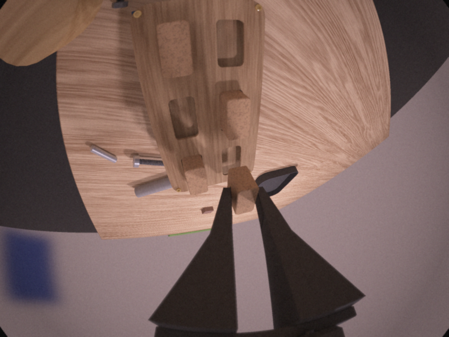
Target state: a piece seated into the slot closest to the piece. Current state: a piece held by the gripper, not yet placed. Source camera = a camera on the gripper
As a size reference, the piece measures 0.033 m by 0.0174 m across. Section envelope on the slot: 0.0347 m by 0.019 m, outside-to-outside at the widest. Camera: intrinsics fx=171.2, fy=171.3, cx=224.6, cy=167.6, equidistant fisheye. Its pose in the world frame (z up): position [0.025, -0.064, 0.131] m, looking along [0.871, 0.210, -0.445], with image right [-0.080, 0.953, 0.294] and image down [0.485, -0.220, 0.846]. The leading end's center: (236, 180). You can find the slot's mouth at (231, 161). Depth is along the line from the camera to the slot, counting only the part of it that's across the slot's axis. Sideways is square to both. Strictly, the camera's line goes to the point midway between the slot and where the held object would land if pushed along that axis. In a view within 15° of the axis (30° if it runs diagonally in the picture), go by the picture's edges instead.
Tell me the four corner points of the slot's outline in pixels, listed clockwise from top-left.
(221, 149), (241, 145), (240, 171), (222, 176)

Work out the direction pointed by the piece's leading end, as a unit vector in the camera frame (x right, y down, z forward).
[-0.28, -0.66, 0.70]

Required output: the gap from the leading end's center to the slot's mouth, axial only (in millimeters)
20.7 mm

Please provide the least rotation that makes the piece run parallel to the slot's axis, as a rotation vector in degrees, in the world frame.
[-1, 0, 0]

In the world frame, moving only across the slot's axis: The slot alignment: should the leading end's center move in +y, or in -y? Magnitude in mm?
+y, 2.4 mm

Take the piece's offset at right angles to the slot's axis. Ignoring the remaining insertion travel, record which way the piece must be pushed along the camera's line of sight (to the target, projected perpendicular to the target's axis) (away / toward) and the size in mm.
Toward, 3.2 mm

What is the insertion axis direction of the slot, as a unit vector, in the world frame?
[0.31, 0.00, -0.95]

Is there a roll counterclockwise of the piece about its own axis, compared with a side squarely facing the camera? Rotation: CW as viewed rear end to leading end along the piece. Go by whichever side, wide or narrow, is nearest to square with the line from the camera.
no

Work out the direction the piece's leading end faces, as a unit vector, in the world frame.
[0.31, 0.03, -0.95]
